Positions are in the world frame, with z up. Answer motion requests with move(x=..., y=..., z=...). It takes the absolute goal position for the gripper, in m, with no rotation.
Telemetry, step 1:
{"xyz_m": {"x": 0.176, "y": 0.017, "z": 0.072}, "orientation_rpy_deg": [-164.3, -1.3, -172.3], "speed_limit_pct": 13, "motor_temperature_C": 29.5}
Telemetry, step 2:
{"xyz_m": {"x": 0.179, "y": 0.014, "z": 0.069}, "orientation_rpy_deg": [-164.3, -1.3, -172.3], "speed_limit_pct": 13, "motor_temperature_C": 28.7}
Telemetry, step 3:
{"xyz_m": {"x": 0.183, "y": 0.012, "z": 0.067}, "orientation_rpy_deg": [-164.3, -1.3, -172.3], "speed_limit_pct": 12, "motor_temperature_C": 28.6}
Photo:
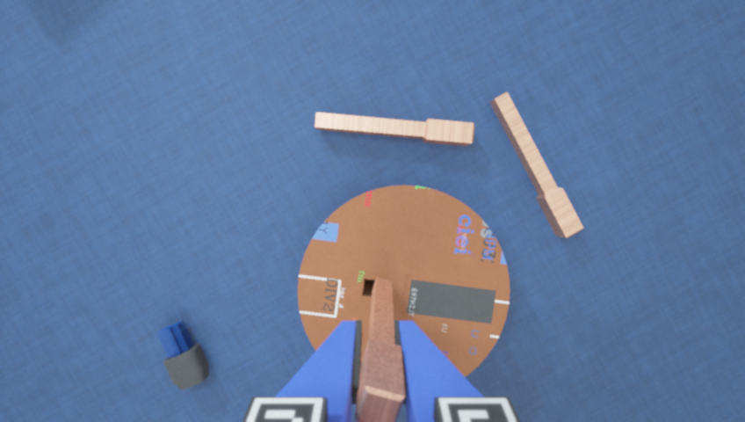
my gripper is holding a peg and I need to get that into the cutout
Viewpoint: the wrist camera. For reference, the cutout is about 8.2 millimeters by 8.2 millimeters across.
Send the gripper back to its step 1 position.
move(x=0.176, y=0.017, z=0.072)
